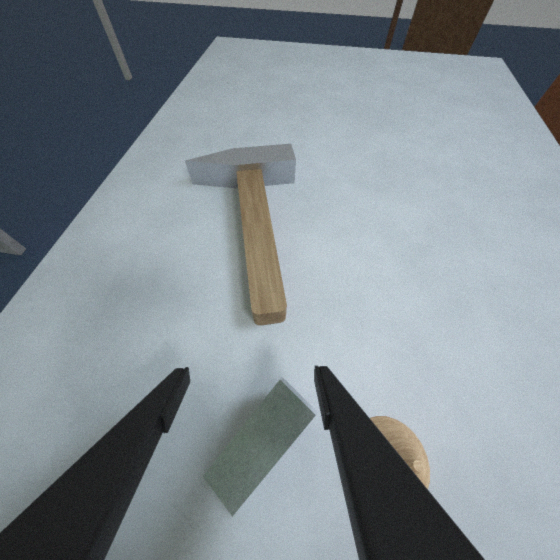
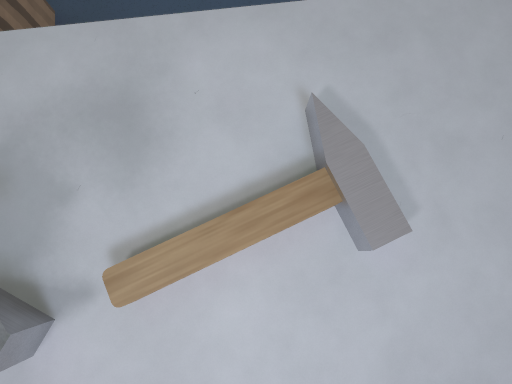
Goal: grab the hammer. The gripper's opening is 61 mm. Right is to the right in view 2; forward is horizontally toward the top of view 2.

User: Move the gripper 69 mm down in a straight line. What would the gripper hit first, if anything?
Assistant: The steel wedge
